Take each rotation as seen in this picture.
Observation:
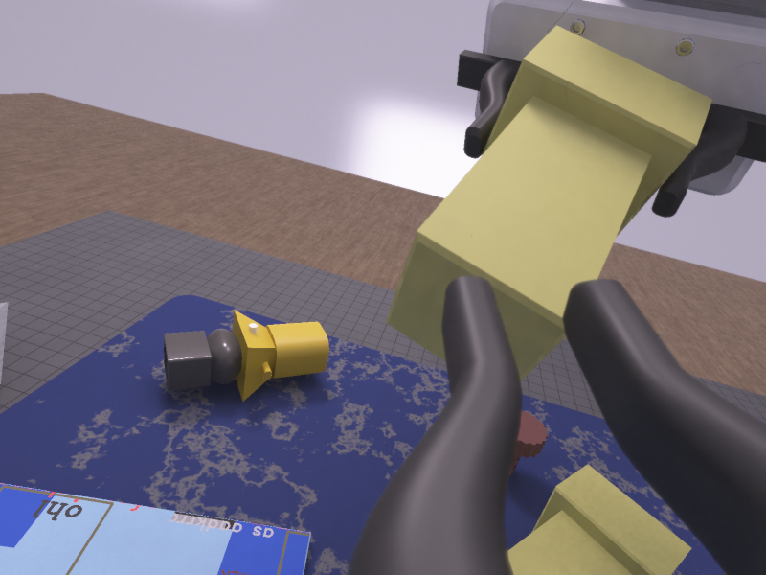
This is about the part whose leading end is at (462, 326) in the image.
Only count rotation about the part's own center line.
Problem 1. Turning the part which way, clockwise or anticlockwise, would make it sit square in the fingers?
anticlockwise
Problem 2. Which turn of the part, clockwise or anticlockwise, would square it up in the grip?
anticlockwise
